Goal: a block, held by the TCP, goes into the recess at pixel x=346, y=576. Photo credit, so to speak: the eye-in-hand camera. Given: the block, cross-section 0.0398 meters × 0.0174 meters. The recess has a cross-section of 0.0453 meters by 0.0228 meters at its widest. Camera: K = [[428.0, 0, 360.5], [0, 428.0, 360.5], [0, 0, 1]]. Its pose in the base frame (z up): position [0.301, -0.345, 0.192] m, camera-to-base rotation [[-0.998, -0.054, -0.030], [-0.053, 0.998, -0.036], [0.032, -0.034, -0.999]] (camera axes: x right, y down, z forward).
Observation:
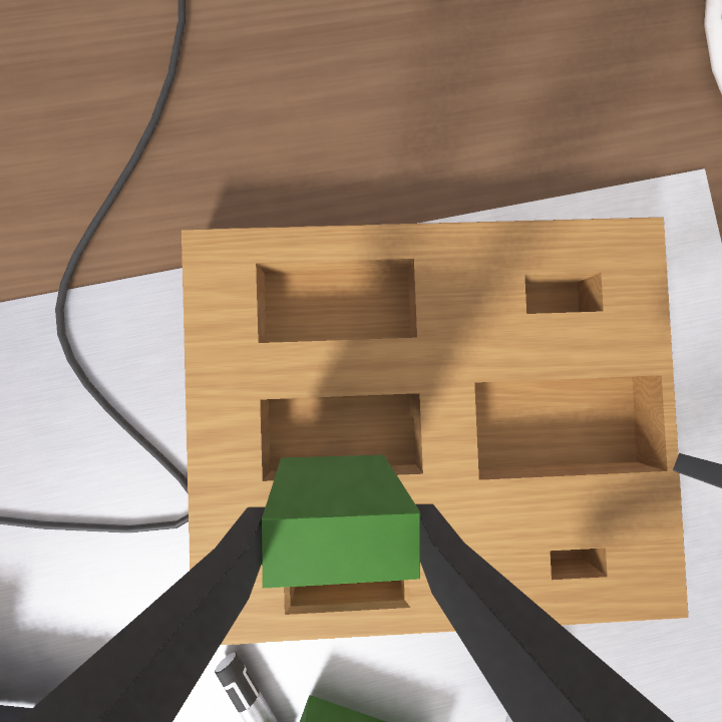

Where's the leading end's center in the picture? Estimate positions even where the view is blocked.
(333, 478)

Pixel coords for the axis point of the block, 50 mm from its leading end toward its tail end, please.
(340, 533)

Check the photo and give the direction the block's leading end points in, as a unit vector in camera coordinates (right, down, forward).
[-0.10, -0.03, 0.99]

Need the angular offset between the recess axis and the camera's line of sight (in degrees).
25°

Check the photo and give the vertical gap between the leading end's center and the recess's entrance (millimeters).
2.1 mm

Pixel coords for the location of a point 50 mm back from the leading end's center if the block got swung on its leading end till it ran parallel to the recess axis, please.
(327, 522)

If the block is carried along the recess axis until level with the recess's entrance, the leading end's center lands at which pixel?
(333, 477)

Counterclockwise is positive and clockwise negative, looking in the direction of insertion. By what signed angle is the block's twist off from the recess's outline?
-2°

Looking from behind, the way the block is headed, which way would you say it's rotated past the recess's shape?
Clockwise.

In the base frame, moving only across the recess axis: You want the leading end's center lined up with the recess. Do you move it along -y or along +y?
+y

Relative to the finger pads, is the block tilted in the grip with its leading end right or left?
left

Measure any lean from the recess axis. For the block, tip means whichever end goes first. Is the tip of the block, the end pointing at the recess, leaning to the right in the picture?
No

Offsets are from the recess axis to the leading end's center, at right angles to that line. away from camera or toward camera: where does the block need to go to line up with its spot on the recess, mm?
away from camera, 38.3 mm

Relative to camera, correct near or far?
Far

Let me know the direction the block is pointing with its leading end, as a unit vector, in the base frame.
[0.08, -0.06, -1.00]

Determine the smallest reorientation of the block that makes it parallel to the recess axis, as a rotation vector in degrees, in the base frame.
[3, 4, 0]

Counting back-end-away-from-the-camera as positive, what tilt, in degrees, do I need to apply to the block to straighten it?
-3 degrees
